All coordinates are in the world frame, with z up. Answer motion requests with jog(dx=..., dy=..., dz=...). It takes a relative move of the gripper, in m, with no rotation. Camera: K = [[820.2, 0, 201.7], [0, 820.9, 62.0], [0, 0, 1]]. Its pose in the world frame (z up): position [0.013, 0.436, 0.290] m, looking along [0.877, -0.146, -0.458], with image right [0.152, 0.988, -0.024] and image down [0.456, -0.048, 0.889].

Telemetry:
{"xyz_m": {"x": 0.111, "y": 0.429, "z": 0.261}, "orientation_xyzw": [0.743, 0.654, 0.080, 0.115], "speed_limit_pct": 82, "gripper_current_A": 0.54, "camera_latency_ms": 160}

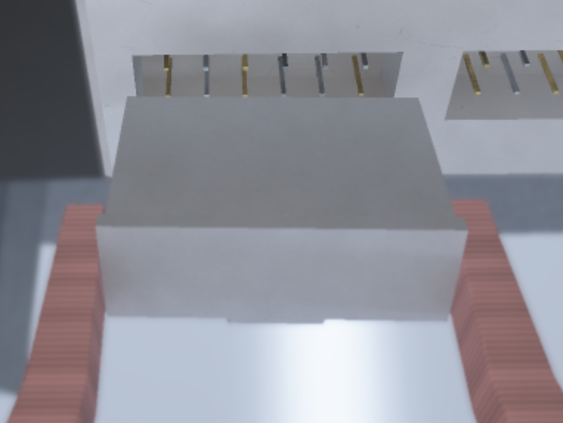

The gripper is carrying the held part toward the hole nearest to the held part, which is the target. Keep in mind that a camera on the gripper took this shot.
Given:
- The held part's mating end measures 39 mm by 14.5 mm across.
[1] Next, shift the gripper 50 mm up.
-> jog(dx=0.000, dy=0.000, dz=0.050)
